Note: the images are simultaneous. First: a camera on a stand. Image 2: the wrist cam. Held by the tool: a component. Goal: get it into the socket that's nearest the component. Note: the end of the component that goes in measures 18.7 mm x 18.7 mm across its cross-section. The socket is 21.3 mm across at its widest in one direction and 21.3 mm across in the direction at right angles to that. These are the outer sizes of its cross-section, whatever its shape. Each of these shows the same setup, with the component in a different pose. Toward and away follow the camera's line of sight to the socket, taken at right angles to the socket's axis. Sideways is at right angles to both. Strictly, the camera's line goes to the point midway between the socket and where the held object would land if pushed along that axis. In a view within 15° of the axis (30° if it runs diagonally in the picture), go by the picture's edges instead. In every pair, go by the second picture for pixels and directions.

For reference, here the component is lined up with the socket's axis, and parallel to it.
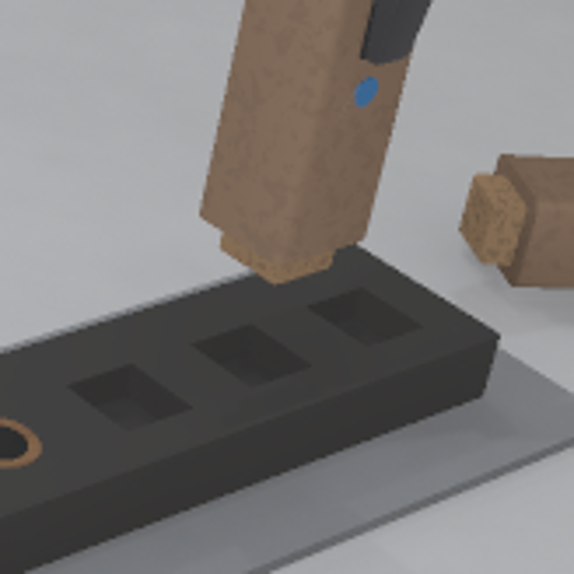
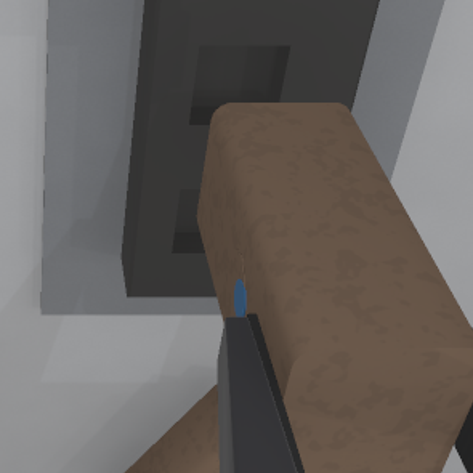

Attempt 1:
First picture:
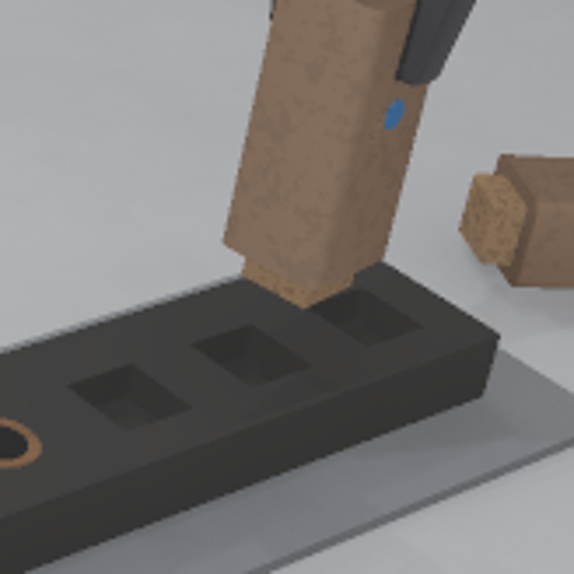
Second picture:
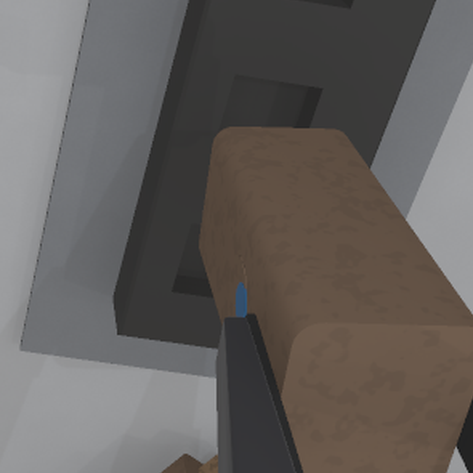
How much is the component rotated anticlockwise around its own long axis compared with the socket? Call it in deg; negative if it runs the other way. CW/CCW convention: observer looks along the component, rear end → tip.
8
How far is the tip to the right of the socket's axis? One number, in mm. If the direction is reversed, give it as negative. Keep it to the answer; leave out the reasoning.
-6.2
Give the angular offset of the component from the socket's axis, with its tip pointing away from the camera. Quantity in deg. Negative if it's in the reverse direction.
0
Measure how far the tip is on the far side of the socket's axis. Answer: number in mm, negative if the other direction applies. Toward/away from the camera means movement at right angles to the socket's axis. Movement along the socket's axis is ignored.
0.8
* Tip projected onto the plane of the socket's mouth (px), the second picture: (243, 137)
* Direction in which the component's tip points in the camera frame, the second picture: [0.02, -0.51, 0.86]

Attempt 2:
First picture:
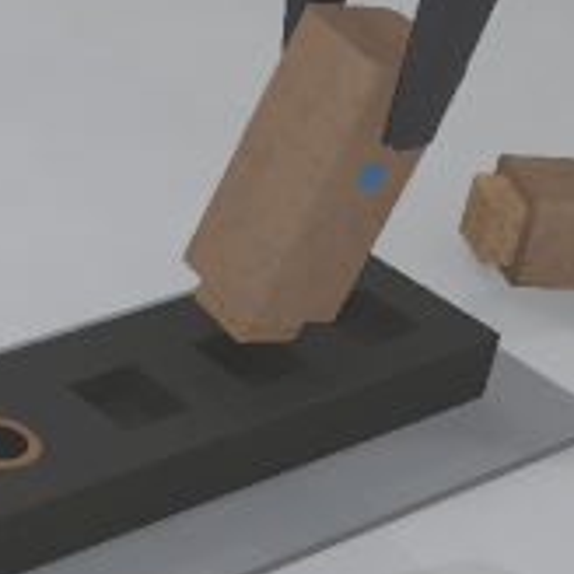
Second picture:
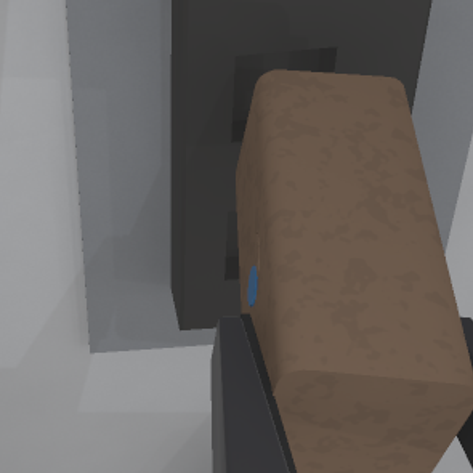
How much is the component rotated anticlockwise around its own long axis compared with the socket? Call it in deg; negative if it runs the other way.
-6
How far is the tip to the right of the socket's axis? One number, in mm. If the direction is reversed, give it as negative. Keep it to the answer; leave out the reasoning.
4.2
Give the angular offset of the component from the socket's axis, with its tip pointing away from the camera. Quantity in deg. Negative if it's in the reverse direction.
-5
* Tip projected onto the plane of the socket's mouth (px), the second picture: (301, 88)
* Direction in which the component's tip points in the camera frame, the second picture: [0.13, -0.74, 0.66]
